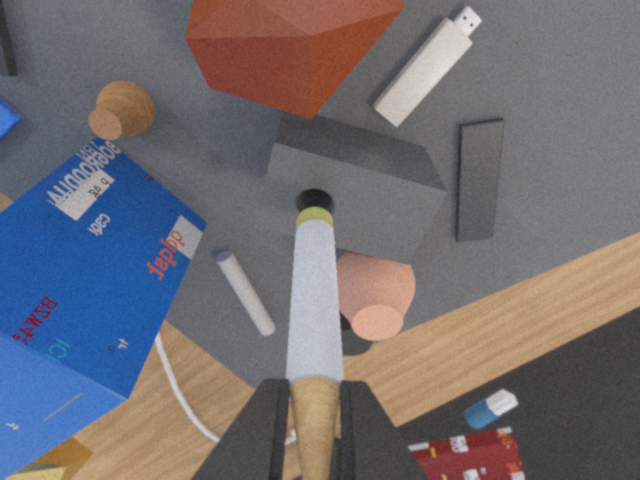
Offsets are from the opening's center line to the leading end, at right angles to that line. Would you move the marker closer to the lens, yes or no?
No
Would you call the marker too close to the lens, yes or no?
Yes
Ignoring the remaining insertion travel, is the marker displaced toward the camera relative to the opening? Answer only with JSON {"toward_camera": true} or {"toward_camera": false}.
{"toward_camera": true}
